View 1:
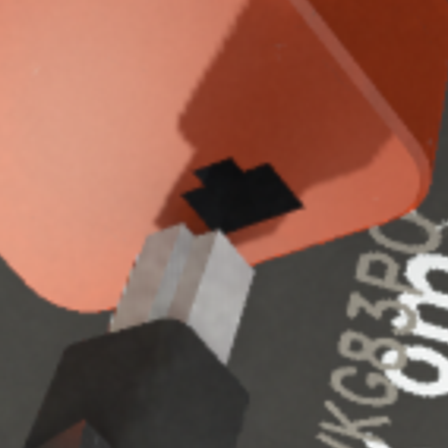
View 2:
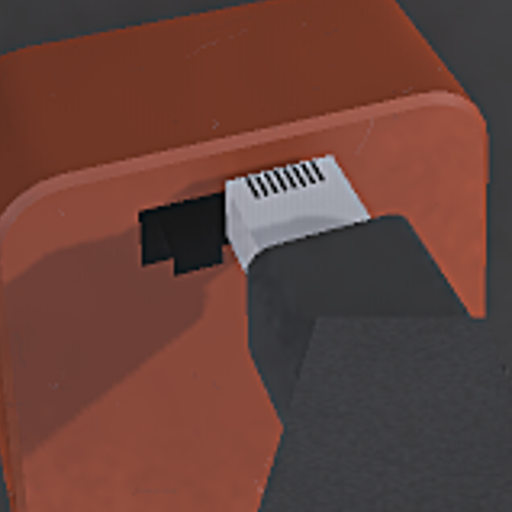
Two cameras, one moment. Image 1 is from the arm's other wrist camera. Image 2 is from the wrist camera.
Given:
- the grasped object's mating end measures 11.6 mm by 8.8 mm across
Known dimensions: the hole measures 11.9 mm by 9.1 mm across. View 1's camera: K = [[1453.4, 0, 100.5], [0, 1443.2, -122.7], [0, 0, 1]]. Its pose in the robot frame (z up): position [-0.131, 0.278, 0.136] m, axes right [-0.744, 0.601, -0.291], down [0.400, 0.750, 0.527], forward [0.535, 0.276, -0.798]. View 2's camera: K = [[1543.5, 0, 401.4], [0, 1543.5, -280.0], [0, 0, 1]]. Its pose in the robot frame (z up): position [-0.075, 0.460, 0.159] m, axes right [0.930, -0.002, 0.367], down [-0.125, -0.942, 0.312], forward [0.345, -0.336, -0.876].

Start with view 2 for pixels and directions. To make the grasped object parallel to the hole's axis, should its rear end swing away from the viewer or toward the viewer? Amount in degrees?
0.6 degrees toward
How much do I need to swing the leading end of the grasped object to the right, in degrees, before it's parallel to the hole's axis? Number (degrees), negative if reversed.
1.1
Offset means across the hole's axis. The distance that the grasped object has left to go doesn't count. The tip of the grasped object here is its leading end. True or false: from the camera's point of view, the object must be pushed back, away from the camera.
True
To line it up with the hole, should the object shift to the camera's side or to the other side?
the other side
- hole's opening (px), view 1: [241, 200]
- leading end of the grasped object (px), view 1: [195, 261]
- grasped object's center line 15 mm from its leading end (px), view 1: [156, 371]
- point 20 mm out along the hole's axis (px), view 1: [197, 347]
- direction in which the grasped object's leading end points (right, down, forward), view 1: [0.31, -0.53, 0.79]
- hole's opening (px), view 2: [196, 225]
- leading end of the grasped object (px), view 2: [279, 194]
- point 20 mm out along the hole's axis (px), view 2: [250, 353]
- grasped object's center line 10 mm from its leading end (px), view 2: [311, 252]
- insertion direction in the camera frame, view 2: [-0.37, -0.31, 0.88]
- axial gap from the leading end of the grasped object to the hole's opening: 2.8 mm
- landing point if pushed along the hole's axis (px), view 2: [271, 178]
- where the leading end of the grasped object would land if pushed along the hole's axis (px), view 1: [201, 243]
